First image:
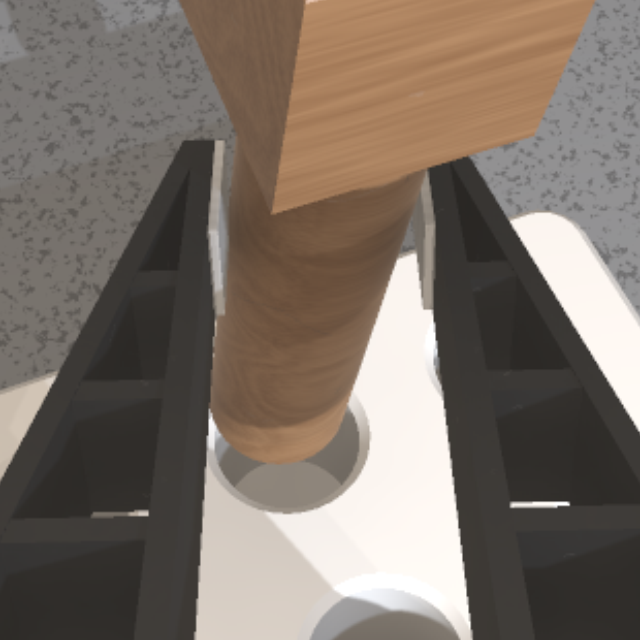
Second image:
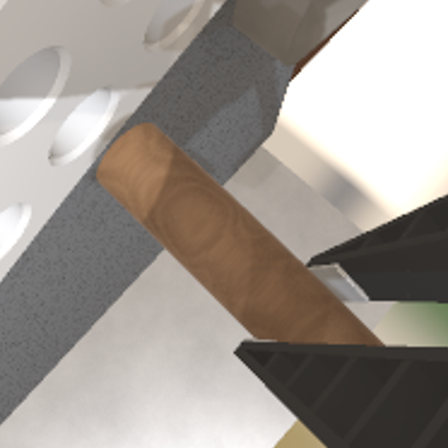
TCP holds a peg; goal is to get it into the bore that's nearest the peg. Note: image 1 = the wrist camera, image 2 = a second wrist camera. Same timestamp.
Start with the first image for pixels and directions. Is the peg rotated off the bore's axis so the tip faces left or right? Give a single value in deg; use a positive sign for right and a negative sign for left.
-5

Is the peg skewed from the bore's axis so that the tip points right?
no

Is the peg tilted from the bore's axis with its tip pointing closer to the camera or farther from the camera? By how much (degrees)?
farther, 7 deg

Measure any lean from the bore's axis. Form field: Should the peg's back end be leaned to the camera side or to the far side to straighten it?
The back end should be leaned 7° to the far side.
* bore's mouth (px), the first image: (286, 435)
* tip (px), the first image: (277, 398)
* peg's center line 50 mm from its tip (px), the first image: (321, 193)
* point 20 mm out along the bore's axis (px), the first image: (285, 357)
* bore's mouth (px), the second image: (84, 126)
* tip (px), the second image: (127, 154)
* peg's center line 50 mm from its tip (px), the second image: (302, 324)
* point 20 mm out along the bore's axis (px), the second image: (155, 185)
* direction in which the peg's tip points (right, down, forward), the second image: [-0.66, -0.70, 0.29]
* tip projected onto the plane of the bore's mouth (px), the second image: (88, 121)
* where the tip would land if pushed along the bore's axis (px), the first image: (278, 440)
